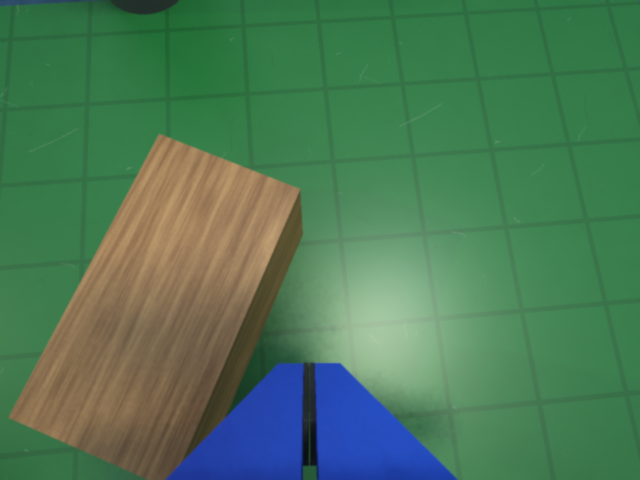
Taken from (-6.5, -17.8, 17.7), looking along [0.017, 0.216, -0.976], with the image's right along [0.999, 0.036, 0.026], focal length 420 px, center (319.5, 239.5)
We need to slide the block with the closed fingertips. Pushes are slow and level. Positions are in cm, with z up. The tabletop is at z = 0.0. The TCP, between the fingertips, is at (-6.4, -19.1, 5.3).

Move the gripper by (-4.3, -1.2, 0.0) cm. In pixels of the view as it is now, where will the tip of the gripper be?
(149, 423)

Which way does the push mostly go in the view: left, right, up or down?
left

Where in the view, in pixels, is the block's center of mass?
(192, 303)

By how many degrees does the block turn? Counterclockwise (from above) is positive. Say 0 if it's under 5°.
-26
